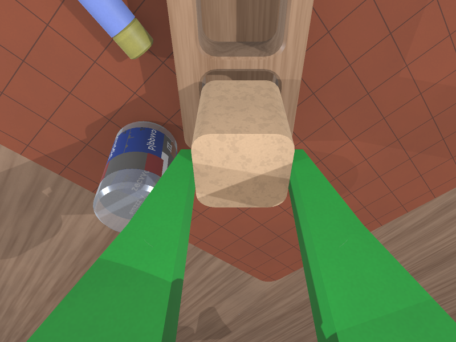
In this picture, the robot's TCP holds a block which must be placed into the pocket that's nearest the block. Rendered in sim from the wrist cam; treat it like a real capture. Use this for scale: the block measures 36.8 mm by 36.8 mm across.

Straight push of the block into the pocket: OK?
Yes. It's lined up and straight, so guide it straight in.

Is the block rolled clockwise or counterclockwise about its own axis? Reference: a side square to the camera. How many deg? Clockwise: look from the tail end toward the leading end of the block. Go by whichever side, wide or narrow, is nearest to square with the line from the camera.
Clockwise, 2.7°

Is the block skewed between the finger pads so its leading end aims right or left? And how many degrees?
Right, 0.1°
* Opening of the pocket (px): (239, 107)
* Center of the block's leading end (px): (240, 116)
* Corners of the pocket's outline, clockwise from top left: (200, 72), (280, 72), (273, 138), (205, 138)
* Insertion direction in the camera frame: [0.00, -0.66, 0.76]
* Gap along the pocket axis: 8 mm
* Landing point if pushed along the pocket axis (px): (239, 108)
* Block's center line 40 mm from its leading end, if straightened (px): (242, 169)
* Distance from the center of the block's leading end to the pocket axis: 0 mm
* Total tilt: 0.0°
